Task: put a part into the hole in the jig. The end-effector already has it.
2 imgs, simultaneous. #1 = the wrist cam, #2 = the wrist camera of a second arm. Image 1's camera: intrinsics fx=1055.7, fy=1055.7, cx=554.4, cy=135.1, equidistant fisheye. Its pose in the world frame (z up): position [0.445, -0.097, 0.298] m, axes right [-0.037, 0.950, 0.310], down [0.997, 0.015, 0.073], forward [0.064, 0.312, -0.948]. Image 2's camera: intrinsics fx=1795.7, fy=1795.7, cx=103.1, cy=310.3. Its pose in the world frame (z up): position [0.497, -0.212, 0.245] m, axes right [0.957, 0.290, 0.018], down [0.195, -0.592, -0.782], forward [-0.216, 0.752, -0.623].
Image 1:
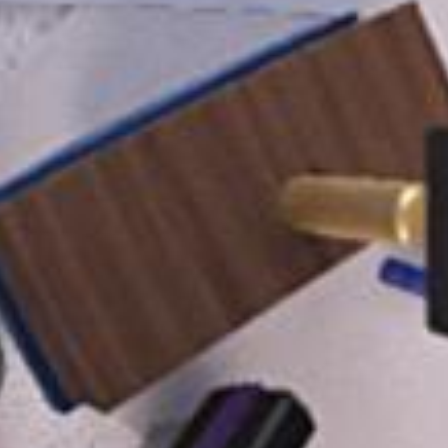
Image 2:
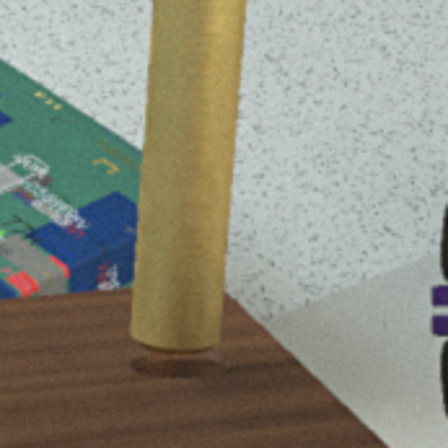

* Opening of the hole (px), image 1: (316,199)
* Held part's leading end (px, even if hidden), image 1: (301,202)
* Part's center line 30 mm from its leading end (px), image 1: (406,214)
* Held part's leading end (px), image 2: (174,344)
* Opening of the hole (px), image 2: (181,363)
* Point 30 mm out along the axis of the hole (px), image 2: (167,54)
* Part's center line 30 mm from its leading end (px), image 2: (197,26)
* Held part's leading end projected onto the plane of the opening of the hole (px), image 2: (176,375)
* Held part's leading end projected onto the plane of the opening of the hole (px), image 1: (292,203)
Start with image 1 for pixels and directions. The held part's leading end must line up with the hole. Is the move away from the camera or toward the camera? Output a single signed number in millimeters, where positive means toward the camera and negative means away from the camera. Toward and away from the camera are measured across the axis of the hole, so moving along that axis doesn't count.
-4.2
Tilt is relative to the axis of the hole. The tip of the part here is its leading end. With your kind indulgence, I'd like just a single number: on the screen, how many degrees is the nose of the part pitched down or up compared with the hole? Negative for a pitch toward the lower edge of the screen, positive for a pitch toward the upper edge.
+7°
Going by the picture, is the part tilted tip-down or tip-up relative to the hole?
tip-up
